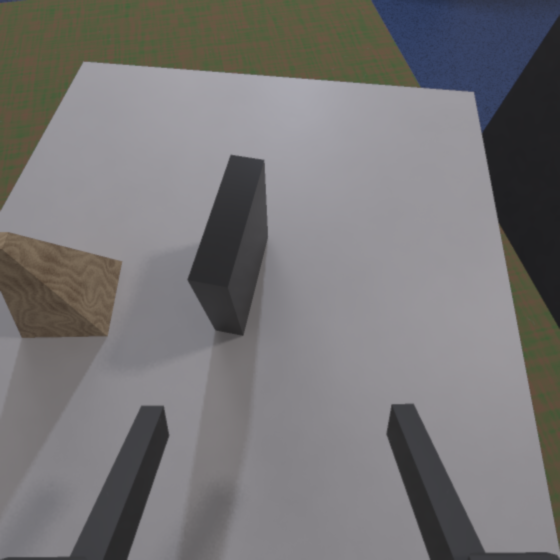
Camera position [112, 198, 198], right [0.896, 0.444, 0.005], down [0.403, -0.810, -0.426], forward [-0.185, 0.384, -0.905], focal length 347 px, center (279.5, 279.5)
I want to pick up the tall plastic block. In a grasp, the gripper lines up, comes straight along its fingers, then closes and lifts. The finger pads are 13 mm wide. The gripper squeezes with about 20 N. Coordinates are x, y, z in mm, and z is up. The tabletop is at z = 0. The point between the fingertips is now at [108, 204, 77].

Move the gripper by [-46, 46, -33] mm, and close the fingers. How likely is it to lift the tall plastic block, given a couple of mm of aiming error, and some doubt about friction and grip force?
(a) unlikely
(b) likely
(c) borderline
b
